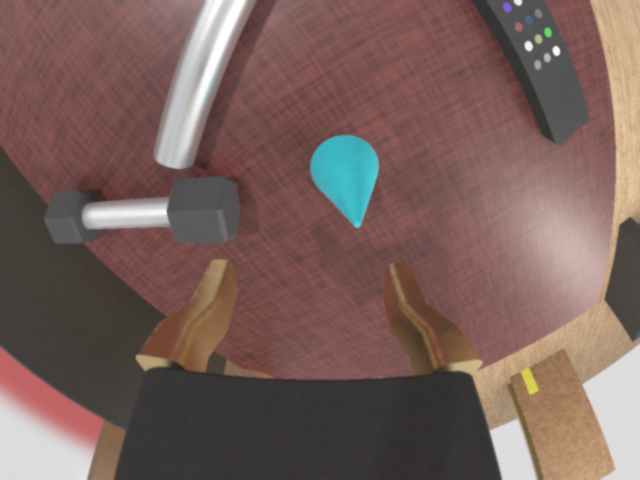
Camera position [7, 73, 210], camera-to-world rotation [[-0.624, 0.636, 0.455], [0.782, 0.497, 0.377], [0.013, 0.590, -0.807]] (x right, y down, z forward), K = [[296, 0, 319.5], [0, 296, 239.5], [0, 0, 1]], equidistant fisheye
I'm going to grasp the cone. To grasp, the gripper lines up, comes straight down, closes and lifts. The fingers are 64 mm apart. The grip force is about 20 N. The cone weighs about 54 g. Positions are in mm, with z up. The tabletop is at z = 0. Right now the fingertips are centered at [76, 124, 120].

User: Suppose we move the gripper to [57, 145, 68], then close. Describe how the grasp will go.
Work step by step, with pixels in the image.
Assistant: Open fingertips: [303, 210] and [414, 213]
Their height above the table: 68 mm
Way in: clear.
The fingers overlap it by 11 mm from their tips.
Width at the pads: 10 mm
Once gripped, the pads press on it about 15° from head-on.
Weight: about 54 g
Center of mass: [347, 179], 0 mm horizontally from the middle of where it's gripped
The pads can hold that.
Answer: It's held firmly, and lifts cleanly.
